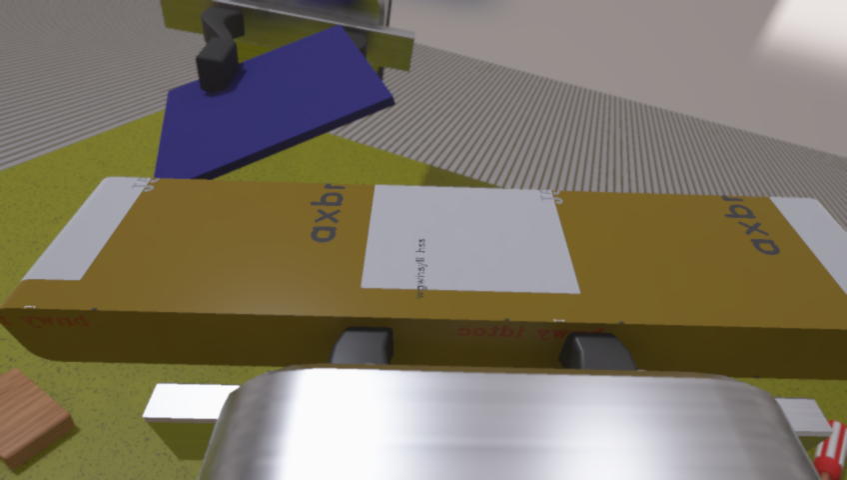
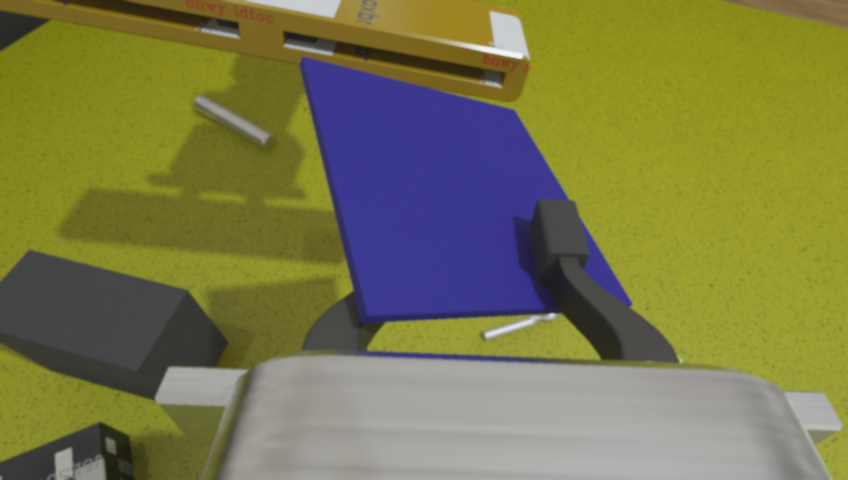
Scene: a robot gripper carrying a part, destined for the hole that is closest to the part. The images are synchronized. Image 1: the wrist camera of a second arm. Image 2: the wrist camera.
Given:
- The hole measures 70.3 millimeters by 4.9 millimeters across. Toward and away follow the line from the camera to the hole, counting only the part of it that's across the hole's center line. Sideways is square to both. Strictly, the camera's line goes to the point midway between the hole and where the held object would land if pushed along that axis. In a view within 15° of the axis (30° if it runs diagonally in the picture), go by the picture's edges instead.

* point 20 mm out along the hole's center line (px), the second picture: (391, 92)
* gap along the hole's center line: 2.12 cm

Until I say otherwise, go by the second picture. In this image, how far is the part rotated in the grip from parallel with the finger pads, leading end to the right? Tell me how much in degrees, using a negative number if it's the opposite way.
-19
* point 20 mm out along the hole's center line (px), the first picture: (308, 161)
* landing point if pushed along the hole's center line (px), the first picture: (255, 199)
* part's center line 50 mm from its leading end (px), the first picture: (261, 81)
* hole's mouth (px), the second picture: (396, 60)
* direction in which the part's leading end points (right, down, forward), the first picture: [0.33, 0.60, -0.72]

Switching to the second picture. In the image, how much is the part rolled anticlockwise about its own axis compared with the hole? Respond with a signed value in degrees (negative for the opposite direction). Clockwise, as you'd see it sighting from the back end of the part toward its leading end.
-16

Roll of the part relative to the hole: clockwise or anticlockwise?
clockwise

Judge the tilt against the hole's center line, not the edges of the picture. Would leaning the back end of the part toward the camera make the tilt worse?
No

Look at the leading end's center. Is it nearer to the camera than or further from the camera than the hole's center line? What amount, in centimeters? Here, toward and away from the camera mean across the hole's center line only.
nearer, 0.27 cm

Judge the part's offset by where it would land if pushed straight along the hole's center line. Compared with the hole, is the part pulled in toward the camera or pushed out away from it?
Pulled in
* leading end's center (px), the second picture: (420, 90)
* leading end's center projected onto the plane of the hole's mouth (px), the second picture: (423, 55)
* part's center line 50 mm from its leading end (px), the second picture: (482, 227)
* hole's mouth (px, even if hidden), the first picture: (292, 209)

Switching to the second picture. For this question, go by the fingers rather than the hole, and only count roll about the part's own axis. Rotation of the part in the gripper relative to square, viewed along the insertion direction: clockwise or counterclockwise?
Clockwise

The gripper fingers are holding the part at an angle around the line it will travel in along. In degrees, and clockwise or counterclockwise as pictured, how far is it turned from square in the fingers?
26 degrees, clockwise
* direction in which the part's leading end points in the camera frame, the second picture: [-0.29, -0.79, 0.54]

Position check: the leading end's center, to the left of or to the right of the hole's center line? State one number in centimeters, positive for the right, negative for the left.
0.81

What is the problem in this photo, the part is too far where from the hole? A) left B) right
B
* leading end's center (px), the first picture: (277, 148)

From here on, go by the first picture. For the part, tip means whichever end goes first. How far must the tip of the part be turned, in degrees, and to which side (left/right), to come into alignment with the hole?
16 degrees, left
